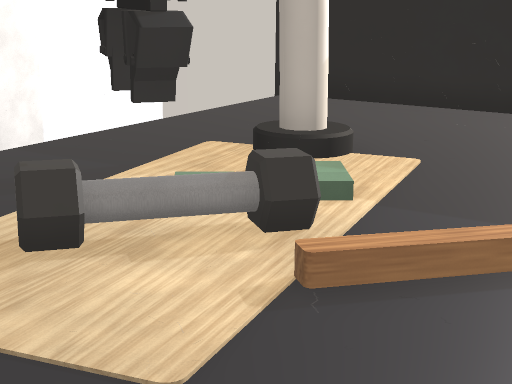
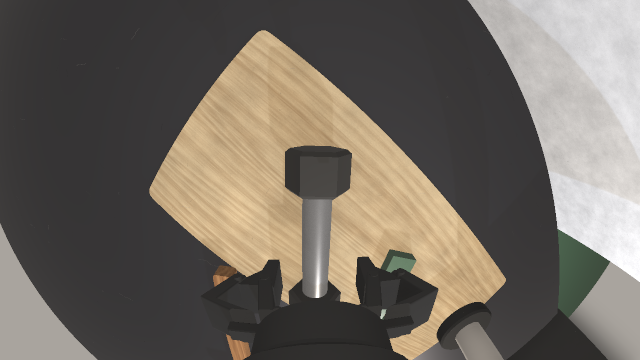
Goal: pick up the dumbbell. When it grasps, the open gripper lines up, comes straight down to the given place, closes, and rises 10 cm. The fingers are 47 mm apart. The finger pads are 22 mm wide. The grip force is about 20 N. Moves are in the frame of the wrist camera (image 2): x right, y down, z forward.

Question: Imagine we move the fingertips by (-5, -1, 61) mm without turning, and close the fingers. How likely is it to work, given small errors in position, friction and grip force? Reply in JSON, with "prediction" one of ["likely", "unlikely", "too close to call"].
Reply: {"prediction": "likely"}

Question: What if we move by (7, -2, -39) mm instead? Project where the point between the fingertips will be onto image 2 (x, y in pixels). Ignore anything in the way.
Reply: (333, 300)

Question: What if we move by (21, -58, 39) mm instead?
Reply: (347, 180)

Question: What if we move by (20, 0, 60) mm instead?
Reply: (342, 246)

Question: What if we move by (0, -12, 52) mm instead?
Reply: (319, 236)

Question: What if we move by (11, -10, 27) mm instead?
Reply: (334, 246)

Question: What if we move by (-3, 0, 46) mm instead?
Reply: (314, 251)

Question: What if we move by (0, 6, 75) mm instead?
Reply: (319, 248)
